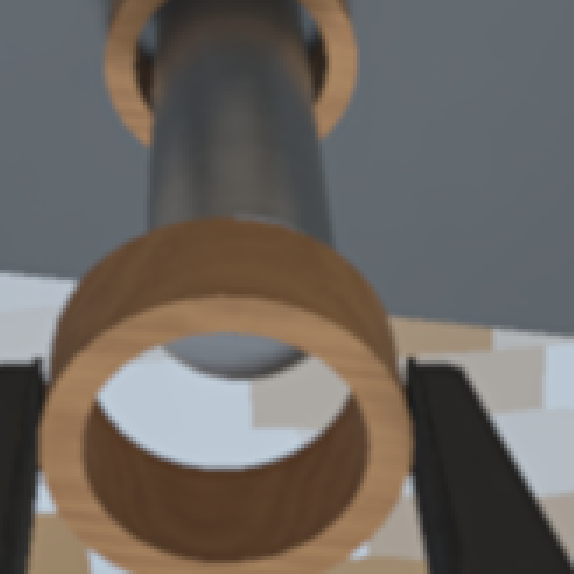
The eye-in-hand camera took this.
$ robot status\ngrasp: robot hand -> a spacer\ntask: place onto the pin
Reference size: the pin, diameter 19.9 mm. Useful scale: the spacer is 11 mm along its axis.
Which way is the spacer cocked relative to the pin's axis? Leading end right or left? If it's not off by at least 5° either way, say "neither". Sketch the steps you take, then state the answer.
Leading end at (223, 361)
10 mm back along its center line: (225, 442)
If it were straight, that would be at (225, 442)
The difference has a component of 0.0 px left
At about 11.38 px/mm, that's 0.0 / 11.38 = 0.0 mm
Its tail end leans asin(0.0 / 10) = 0° that way
Final answer: neither

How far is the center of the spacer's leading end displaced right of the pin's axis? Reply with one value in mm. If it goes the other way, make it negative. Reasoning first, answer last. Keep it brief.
Leading end at (223, 361), pin at (242, 309)
Gap along the axis ≈ 7.1 mm
Pushed straight on, it lands at (221, 310)
Its miss has a component of 21.1 px left
Scale that way ≈ 10.11 px/mm
Offset = 21.1 / 10.11 = 2.1 mm
Final answer: -2.1
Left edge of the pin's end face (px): (157, 312)
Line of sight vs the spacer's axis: 41°
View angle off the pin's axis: 39°
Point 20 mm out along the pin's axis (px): (250, 468)
